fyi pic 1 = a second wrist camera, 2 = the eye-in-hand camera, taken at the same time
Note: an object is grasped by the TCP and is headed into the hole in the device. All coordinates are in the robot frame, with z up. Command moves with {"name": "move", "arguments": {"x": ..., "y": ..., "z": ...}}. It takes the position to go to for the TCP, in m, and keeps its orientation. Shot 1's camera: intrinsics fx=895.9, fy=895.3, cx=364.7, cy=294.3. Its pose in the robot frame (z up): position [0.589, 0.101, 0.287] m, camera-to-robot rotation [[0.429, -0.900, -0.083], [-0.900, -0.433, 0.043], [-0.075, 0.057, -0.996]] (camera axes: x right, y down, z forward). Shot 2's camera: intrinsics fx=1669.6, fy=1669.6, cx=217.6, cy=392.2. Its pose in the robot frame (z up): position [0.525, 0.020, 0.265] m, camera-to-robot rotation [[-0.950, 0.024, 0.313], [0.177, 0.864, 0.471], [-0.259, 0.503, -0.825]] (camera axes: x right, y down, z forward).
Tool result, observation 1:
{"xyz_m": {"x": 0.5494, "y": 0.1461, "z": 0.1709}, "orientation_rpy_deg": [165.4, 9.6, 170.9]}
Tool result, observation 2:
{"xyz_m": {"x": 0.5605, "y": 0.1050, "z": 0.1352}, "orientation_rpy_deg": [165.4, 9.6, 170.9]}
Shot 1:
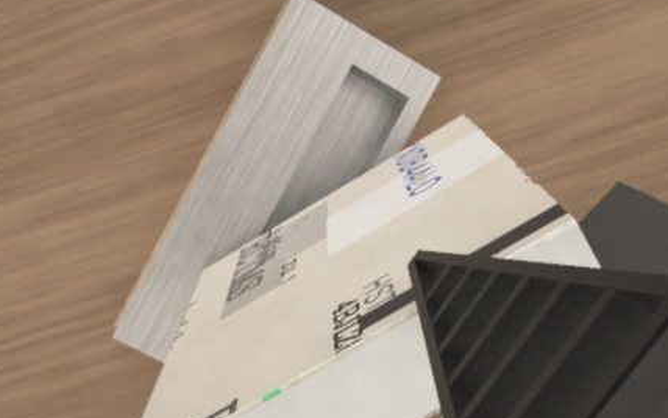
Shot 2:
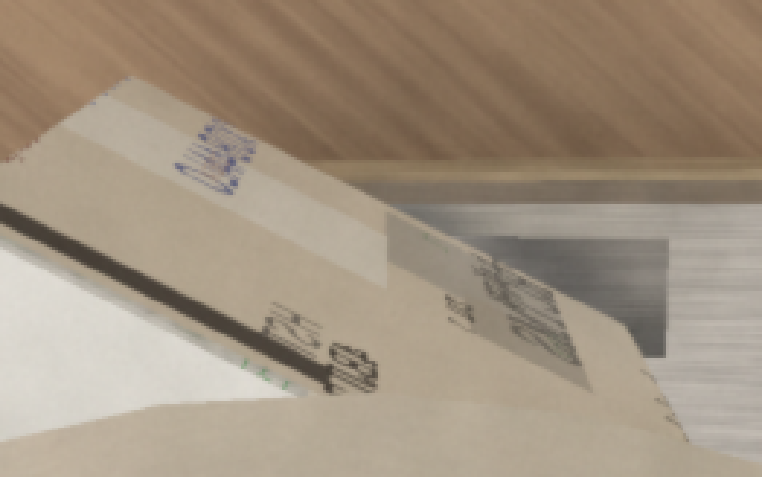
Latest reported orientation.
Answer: [165.4, 9.6, 170.9]
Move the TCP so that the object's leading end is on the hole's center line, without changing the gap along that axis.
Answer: {"name": "move", "arguments": {"x": 0.5573, "y": 0.1140, "z": 0.1374}}
